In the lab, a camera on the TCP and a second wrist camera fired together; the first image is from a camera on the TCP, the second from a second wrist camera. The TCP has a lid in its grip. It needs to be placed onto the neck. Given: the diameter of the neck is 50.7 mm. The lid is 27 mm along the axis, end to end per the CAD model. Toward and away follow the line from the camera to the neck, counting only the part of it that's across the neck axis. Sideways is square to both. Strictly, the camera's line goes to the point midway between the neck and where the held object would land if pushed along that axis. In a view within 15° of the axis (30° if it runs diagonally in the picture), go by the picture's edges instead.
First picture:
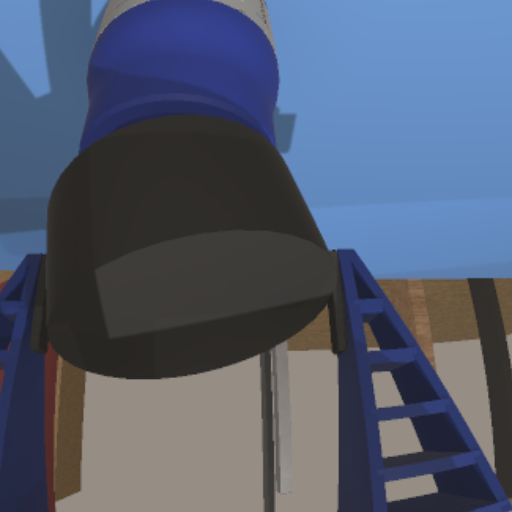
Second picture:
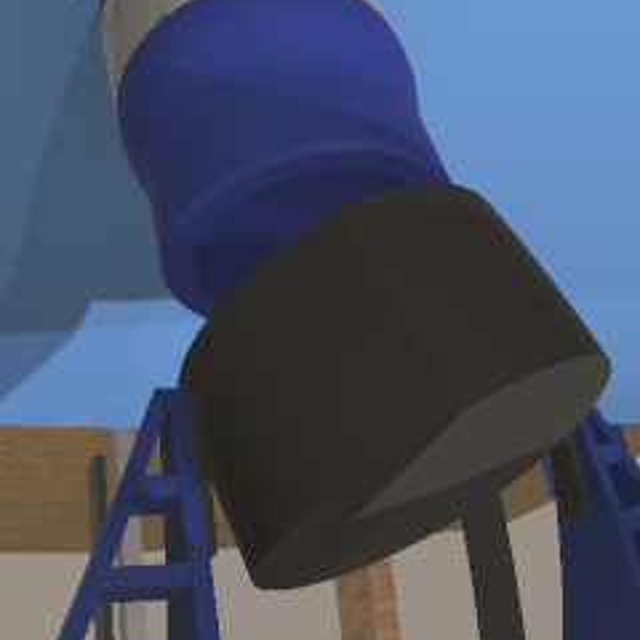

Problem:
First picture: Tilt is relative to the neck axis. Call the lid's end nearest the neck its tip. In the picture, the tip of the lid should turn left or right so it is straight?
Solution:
right

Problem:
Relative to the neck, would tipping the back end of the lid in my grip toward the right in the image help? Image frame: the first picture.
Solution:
No

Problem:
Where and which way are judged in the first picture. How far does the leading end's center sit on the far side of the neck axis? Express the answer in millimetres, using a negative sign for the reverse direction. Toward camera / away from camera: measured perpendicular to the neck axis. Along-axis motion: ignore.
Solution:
-4.1

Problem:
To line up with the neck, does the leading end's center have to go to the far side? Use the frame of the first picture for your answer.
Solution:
Yes

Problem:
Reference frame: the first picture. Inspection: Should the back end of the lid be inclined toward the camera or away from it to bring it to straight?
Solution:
The back end should be inclined 11.0° away from the camera.

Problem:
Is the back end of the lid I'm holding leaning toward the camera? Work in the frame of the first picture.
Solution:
Yes.
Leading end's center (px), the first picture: (172,217)
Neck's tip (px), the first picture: (177,170)
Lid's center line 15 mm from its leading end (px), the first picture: (184,272)
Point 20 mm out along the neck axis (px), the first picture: (174,240)
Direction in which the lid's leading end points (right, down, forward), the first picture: [-0.23, -0.78, 0.58]
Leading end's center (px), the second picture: (348,330)
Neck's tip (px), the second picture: (315,255)
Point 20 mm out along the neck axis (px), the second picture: (344,367)
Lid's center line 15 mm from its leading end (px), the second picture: (399,414)
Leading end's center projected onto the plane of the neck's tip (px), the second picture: (323,240)
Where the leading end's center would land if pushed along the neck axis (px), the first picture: (175,160)
